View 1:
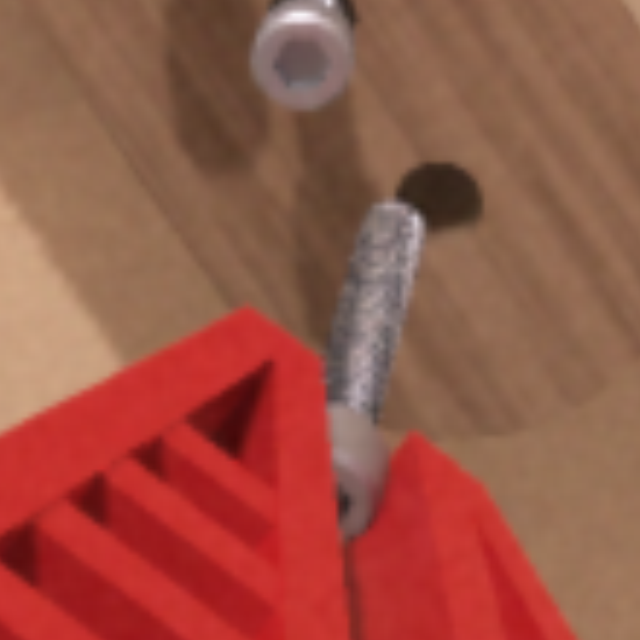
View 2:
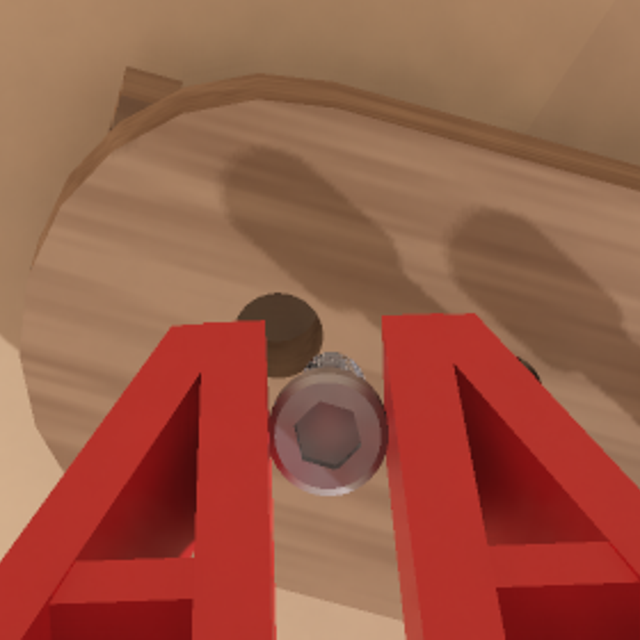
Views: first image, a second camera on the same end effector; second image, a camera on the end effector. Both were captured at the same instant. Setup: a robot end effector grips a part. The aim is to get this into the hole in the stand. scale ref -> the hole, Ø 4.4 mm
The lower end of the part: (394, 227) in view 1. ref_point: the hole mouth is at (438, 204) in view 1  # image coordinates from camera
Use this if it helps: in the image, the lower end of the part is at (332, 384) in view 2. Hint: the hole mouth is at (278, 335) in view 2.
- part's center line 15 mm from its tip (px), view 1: (334, 444)
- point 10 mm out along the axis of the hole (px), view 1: (437, 285)
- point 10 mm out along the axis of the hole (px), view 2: (280, 415)
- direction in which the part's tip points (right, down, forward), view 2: [0.06, 0.05, 1.00]
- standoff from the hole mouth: 7 mm
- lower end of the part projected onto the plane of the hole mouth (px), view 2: (328, 331)
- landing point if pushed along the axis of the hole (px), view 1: (398, 175)

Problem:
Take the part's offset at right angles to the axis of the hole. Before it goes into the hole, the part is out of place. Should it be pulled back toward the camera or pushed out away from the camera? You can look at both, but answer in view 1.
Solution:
Pushed out

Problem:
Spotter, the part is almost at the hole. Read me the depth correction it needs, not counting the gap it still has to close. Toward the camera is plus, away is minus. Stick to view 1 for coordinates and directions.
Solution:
-1 mm

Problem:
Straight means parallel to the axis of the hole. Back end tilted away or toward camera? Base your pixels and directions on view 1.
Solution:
away

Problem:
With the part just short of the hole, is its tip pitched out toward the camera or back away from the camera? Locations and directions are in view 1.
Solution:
Out toward the camera

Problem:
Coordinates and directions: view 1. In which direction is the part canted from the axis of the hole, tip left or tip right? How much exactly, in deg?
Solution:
right, 7.5 deg

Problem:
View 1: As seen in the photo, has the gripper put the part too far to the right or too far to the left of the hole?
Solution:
It has put it too far to the left.

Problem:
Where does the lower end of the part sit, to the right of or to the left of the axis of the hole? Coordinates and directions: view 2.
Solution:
right

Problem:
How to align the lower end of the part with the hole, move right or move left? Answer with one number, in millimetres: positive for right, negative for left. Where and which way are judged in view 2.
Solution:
-2

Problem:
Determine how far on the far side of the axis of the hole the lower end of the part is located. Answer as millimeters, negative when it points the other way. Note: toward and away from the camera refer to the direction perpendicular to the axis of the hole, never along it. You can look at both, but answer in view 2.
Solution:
0

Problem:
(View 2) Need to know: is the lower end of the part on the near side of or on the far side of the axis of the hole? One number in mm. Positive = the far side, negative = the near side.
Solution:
0
